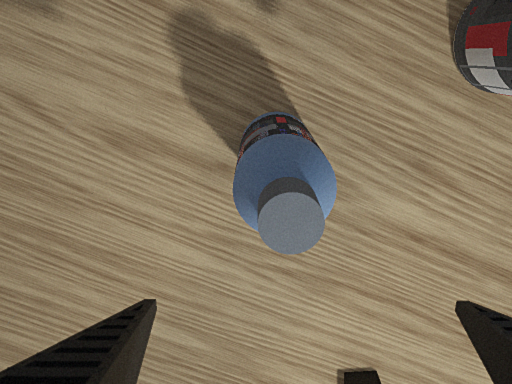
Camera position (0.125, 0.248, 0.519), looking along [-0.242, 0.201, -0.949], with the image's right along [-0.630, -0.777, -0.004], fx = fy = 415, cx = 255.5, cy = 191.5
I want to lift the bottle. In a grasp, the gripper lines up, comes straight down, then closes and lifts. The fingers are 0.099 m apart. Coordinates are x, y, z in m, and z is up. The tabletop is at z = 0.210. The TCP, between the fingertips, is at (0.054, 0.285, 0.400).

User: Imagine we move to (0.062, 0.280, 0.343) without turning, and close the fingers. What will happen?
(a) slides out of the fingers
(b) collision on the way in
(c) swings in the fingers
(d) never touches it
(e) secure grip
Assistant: e

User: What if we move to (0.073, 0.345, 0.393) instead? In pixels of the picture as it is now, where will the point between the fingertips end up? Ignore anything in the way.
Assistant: (141, 346)

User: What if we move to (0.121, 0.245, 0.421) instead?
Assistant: (279, 60)

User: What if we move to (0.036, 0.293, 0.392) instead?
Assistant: (314, 338)

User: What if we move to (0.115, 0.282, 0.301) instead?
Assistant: (217, 113)

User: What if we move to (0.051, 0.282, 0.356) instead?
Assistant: (304, 246)

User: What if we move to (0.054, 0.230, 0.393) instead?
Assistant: (439, 199)

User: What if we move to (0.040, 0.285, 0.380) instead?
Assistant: (321, 298)
